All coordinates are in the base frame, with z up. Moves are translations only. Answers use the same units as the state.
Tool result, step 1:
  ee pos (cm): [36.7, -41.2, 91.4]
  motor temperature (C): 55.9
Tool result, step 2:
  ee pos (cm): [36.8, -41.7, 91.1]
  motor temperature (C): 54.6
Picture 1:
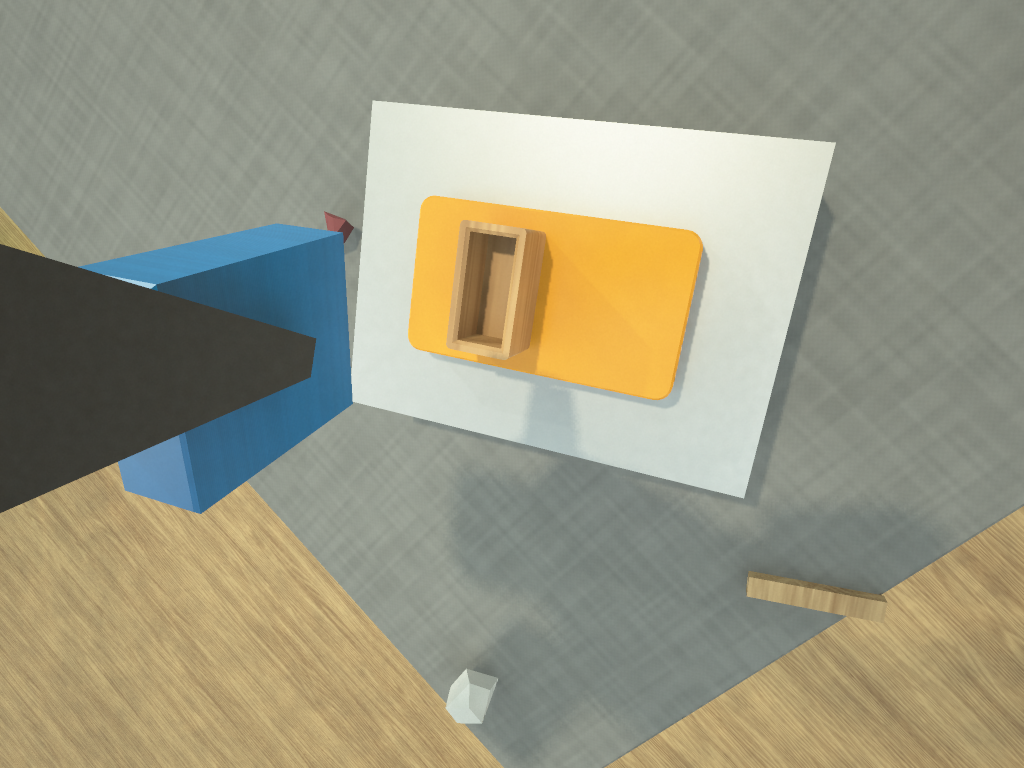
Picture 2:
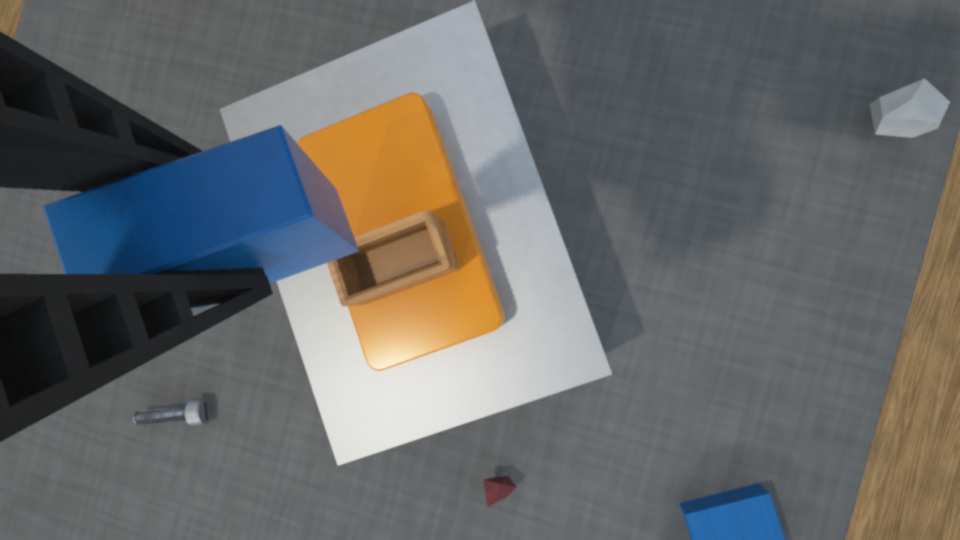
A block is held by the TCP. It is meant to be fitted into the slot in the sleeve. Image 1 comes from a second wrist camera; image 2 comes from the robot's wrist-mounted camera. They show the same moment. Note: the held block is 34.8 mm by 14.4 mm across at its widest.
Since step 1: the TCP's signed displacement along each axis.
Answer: [0.1, -0.5, -0.3]
